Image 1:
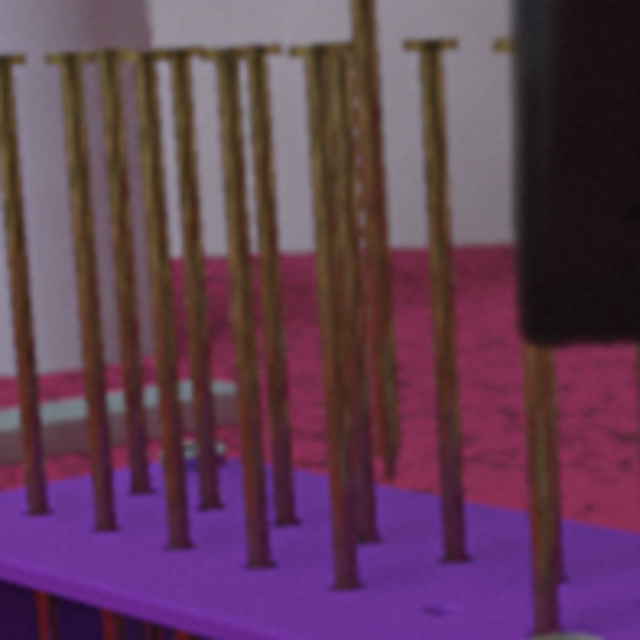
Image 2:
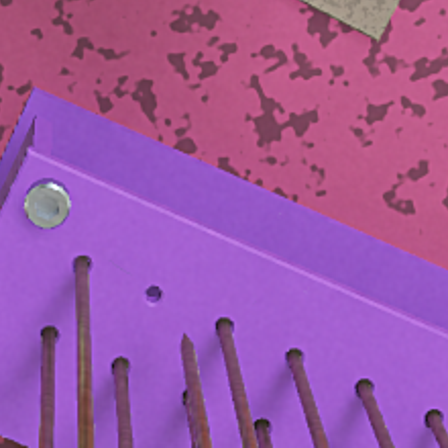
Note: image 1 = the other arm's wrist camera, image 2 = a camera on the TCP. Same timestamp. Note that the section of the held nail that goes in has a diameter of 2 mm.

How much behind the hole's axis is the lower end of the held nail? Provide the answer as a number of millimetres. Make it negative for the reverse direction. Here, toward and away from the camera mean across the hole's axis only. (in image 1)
1.4
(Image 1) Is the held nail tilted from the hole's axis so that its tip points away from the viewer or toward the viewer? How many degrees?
0°
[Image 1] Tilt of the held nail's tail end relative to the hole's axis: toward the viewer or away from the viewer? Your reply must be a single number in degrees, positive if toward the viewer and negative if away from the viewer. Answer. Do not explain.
0
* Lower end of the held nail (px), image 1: [390, 483]
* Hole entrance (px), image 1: [442, 609]
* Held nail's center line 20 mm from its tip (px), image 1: [375, 214]
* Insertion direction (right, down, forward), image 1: [0.04, 0.98, 0.19]
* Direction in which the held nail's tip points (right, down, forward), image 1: [0.05, 0.98, 0.19]
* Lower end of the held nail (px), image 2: [184, 333]
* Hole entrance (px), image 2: [153, 296]
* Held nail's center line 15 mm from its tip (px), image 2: [197, 406]
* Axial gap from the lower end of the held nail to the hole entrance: 9.4 mm
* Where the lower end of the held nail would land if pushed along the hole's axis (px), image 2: [178, 294]
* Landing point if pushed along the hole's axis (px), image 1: [397, 607]
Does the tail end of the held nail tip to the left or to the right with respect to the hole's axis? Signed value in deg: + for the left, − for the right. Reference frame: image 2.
0
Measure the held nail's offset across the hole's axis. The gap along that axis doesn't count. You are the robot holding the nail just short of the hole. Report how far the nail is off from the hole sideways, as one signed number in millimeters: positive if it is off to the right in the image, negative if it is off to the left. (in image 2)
+3.6 mm
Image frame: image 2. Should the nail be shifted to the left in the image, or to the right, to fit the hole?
It should be shifted to the left.
